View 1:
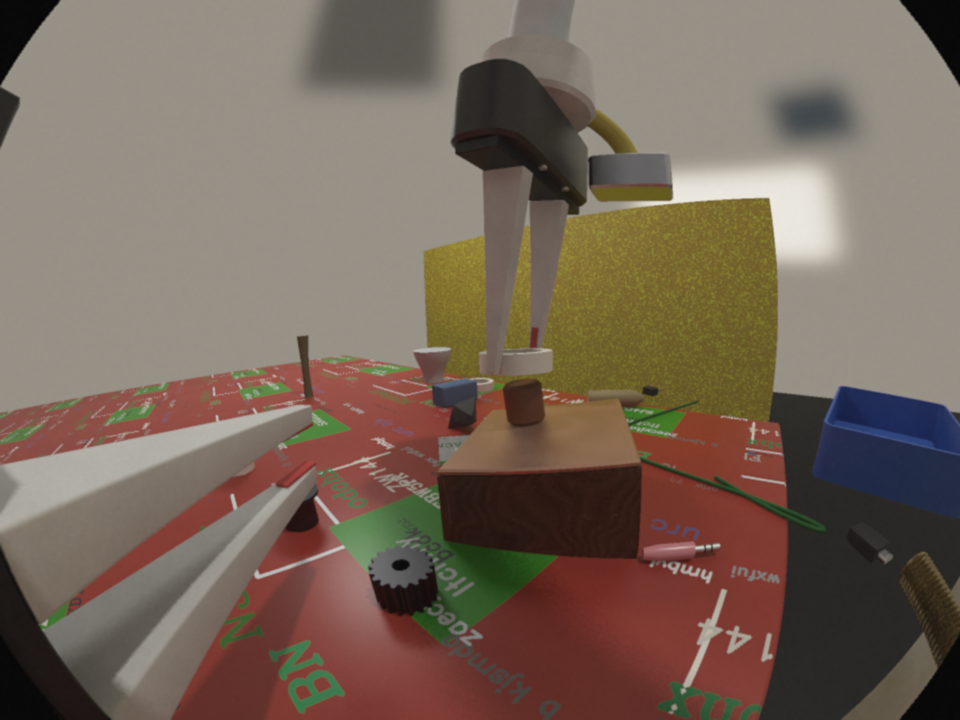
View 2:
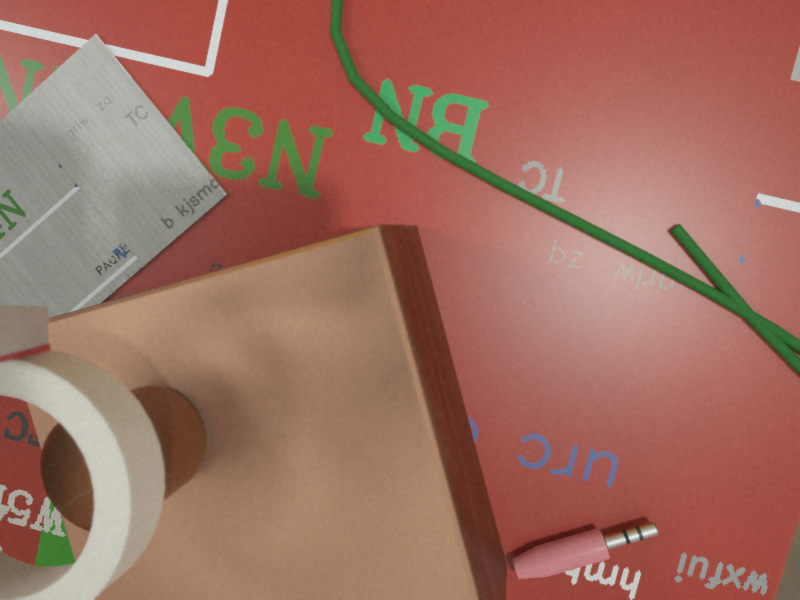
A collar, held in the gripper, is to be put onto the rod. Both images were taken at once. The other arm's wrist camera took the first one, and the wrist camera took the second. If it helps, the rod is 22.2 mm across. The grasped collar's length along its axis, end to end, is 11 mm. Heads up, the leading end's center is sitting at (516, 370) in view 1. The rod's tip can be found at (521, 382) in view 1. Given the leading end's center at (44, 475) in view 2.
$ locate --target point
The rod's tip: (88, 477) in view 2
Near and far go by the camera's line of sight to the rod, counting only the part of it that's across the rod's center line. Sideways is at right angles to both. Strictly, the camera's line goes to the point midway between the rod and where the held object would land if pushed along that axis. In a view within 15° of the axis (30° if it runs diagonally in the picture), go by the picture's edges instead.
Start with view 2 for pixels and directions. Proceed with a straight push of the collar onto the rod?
Not yet. Swing the collar's back end 6° farther from the camera, pivoting on its leading end. Move the collar 3.8 mm down in the image. Then slide it straight on.
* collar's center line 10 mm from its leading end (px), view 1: (515, 353)
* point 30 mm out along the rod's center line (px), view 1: (513, 328)
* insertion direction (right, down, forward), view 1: [0.16, 0.98, 0.11]
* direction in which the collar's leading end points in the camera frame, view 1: [0.05, 0.99, 0.09]
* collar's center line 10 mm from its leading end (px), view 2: (1, 495)
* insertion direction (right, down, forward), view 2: [0.18, -0.11, 0.98]
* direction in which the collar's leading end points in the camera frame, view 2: [0.10, -0.03, 0.99]
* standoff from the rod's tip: 6.2 mm
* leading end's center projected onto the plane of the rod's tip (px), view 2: (70, 461)
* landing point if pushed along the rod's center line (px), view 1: (517, 381)
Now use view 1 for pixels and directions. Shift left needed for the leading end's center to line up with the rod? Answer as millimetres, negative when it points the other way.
-1.9
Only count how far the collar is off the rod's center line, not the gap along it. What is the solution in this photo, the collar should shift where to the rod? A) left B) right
B
